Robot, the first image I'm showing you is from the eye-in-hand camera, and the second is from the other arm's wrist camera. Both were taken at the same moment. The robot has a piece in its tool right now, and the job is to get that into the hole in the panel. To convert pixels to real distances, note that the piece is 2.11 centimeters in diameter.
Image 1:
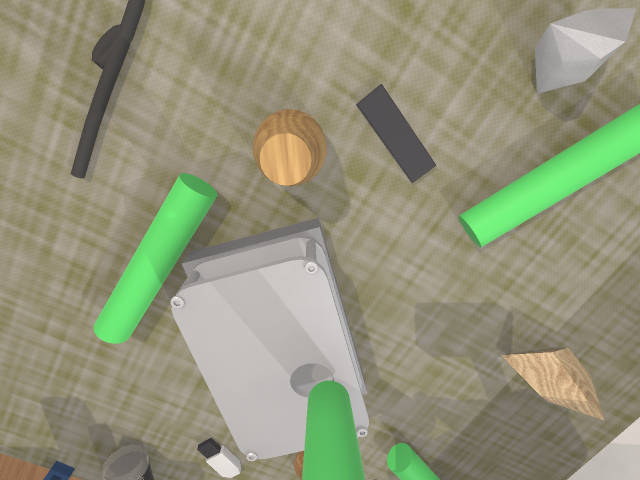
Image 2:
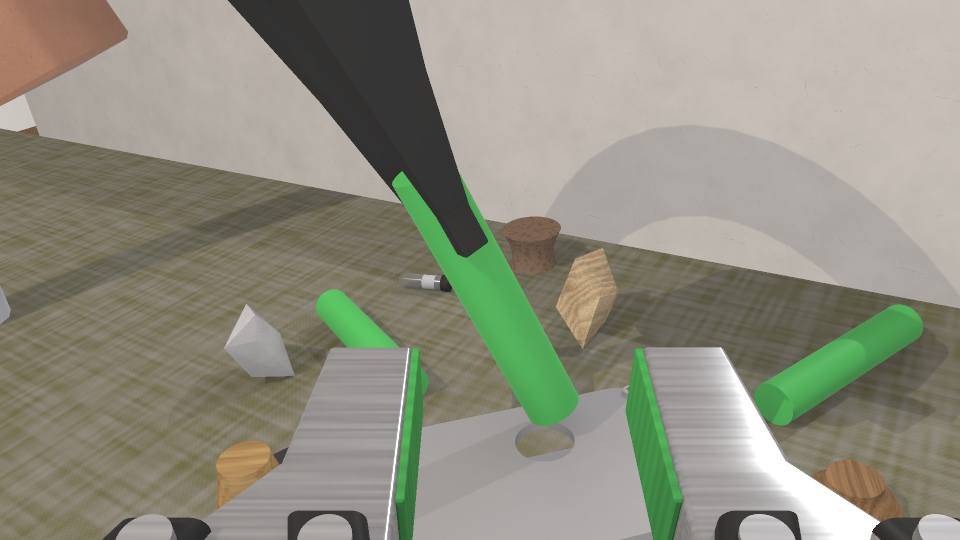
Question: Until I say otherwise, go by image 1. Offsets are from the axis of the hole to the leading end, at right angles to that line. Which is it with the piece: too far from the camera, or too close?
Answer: Too far from the camera, 4.2 mm.

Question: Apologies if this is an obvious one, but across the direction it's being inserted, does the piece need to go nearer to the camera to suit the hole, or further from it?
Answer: nearer

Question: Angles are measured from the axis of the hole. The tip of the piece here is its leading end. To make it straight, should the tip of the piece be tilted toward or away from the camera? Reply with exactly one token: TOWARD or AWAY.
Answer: TOWARD

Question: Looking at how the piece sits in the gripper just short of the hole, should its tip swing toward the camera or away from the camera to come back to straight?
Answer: Its tip should swing 21° toward the camera.

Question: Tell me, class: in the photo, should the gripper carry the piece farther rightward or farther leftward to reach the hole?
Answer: It should carry it farther leftward.
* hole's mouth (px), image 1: [312, 380]
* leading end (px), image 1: [329, 401]
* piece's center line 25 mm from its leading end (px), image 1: [330, 427]
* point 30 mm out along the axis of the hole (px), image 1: [312, 430]
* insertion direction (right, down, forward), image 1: [-0.03, -0.36, 0.93]
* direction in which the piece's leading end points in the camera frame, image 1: [0.00, 0.00, 1.00]
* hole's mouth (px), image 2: [544, 440]
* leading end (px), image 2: [553, 405]
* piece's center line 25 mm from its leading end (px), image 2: [526, 357]
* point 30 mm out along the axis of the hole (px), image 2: [541, 376]
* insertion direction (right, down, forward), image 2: [0.08, 0.88, 0.47]
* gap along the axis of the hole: 10.1 mm
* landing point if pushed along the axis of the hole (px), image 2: [554, 426]
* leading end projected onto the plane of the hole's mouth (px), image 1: [328, 386]

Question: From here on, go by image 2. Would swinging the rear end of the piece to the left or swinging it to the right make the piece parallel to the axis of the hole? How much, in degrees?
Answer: 21° right

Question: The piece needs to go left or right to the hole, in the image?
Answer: Left

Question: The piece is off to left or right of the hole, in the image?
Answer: Right
